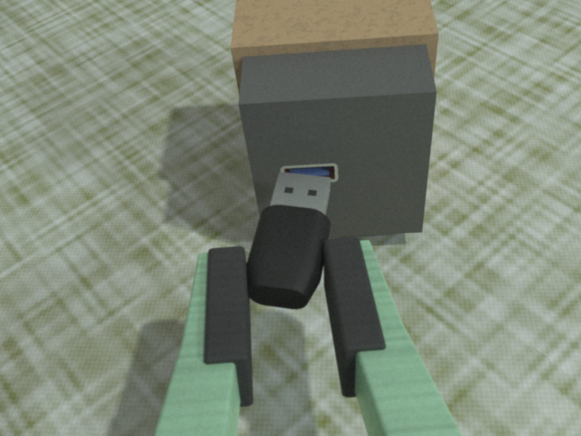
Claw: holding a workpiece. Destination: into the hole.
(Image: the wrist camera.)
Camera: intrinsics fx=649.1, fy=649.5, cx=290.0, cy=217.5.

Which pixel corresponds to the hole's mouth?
(309, 174)
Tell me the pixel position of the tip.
(304, 180)
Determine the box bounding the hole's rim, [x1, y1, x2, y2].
[283, 165, 335, 182]
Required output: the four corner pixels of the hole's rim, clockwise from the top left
(283, 168), (334, 165), (335, 179), (285, 182)
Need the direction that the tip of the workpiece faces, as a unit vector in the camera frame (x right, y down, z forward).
[0.18, -0.74, 0.65]
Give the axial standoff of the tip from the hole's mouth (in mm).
7.3 mm
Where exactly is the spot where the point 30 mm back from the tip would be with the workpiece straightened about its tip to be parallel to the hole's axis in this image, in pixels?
(305, 288)
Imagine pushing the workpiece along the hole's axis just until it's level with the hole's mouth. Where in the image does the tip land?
(304, 158)
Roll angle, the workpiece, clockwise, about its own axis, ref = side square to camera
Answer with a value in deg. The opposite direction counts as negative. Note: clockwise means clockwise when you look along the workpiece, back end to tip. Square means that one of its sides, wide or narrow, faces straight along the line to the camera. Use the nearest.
-9.5
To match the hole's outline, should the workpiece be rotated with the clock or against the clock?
against
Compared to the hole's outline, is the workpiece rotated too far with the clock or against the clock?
with
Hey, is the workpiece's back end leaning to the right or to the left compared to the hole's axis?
Left
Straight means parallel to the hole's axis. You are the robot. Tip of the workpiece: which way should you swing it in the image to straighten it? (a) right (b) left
b
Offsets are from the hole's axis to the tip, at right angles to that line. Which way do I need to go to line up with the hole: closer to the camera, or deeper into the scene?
Deeper into the scene.
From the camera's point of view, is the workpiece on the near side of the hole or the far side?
The near side.
